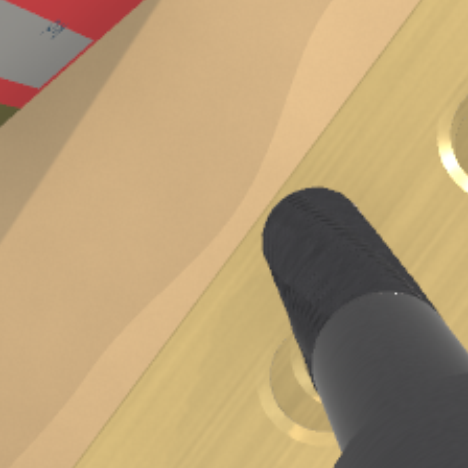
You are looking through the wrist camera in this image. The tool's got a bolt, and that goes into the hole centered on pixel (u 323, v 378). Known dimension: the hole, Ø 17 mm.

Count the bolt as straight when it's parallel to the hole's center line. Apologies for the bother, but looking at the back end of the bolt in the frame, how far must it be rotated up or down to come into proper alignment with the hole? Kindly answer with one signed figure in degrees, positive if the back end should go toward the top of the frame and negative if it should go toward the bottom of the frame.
+13.8°
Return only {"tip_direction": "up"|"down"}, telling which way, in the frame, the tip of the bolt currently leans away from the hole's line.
{"tip_direction": "up"}
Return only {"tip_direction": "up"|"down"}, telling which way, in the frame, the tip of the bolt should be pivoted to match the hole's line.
{"tip_direction": "down"}
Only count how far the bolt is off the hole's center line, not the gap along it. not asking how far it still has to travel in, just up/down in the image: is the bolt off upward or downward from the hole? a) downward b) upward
b
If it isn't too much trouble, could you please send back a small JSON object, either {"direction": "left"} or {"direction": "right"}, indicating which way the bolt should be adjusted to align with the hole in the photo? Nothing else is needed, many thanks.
{"direction": "right"}
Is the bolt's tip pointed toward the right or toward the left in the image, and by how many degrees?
Toward the left, 15.9°
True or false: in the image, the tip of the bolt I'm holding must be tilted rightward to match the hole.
True
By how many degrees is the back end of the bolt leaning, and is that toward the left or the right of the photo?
15.9°, toward the right.
